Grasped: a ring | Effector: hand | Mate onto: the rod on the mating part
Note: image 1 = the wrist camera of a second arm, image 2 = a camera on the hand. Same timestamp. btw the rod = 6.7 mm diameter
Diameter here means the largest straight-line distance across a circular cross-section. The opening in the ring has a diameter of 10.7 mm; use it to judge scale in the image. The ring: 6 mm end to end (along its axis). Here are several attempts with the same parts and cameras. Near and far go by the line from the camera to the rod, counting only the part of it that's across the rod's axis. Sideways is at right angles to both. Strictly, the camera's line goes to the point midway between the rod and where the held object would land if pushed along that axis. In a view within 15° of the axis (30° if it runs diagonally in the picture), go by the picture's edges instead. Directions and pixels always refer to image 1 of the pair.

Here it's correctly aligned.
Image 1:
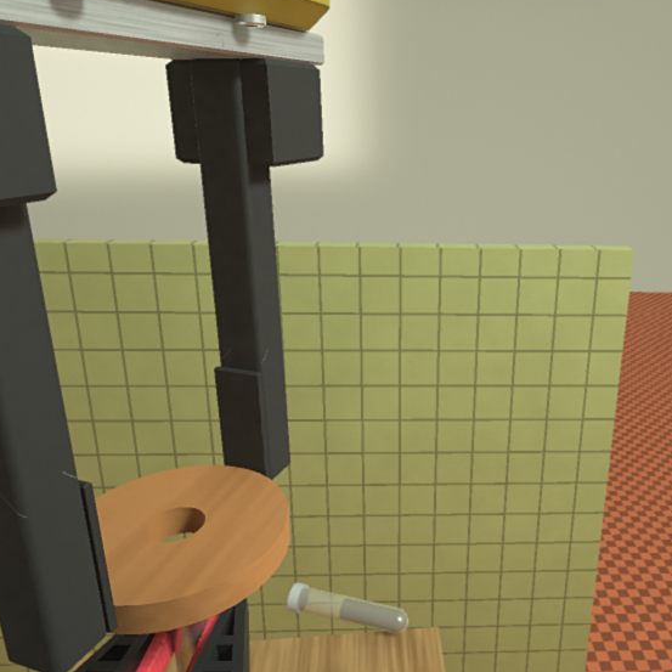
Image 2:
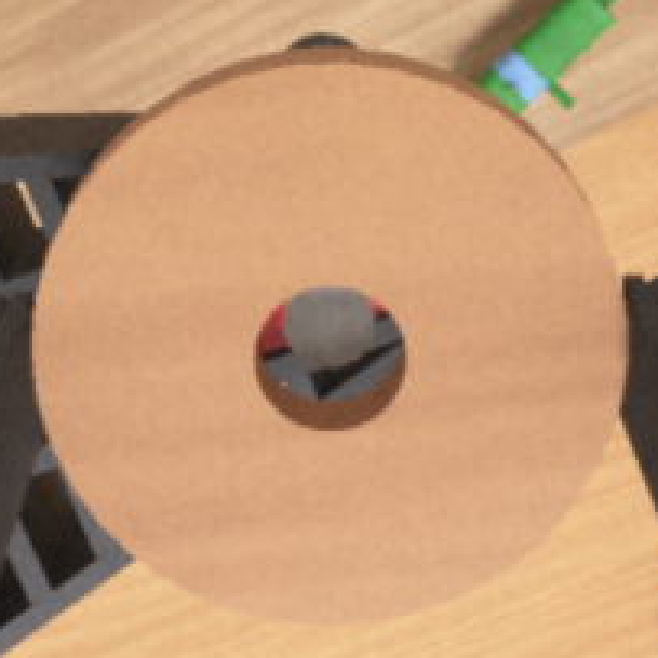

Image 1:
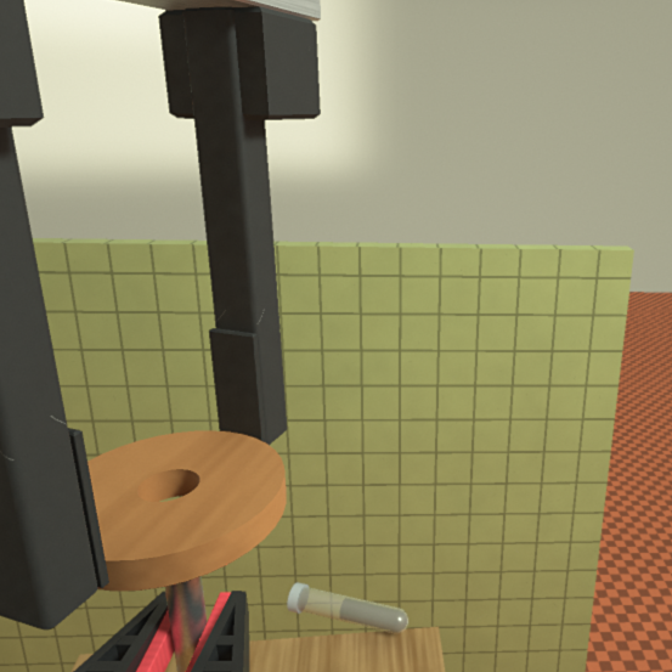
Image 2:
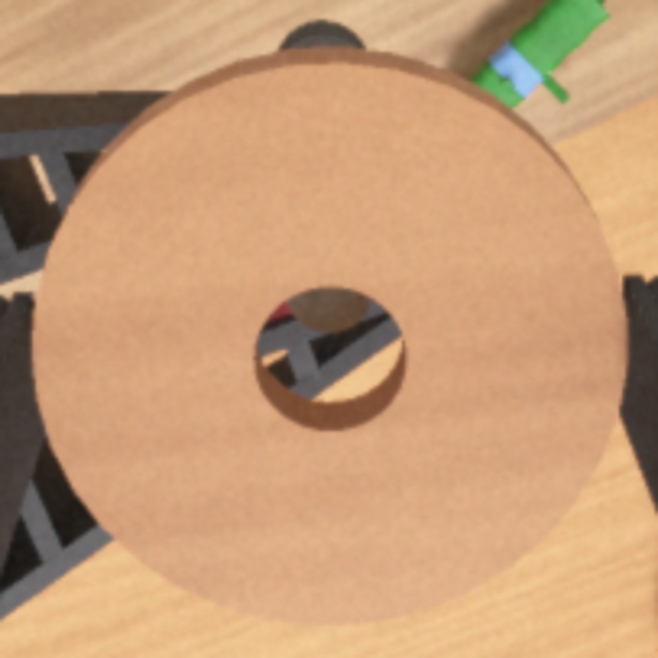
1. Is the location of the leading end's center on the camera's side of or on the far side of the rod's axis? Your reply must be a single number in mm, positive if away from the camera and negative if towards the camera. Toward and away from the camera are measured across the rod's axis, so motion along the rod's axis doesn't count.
0
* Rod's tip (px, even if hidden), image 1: (179, 557)
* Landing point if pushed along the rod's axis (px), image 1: (179, 557)

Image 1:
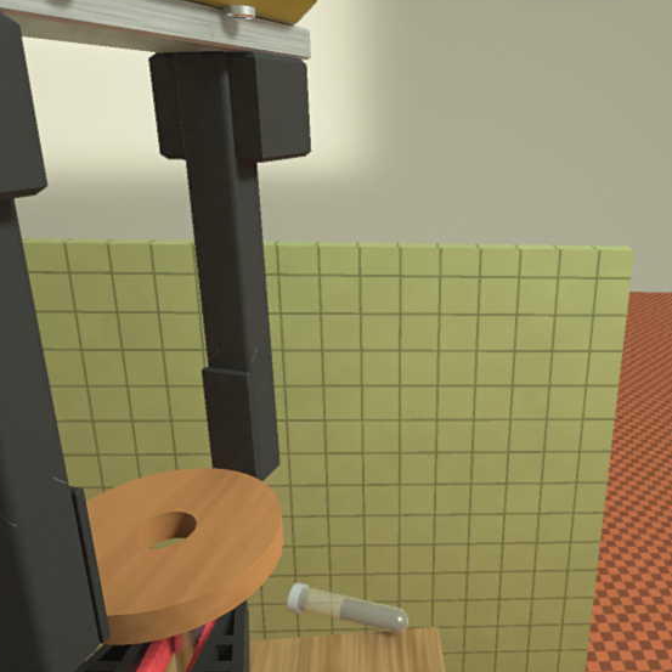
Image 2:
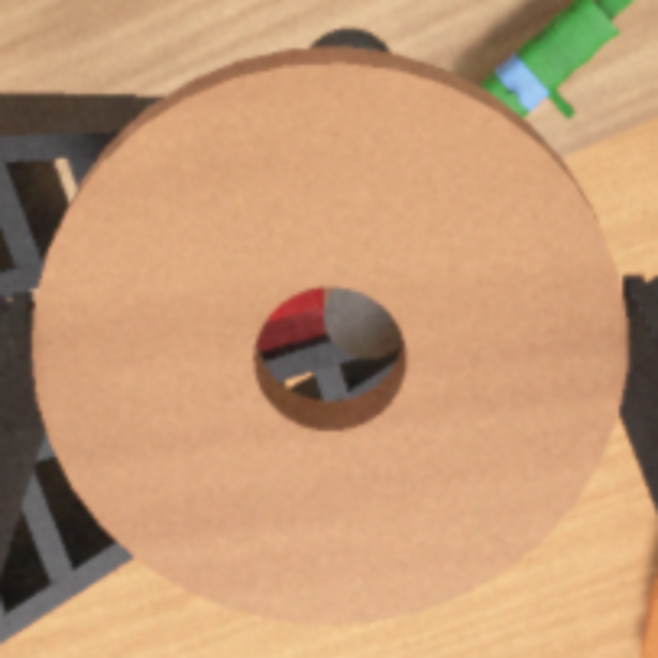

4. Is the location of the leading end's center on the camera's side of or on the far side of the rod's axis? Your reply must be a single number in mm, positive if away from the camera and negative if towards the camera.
-2
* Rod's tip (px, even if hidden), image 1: (179, 557)
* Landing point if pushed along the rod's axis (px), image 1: (171, 568)
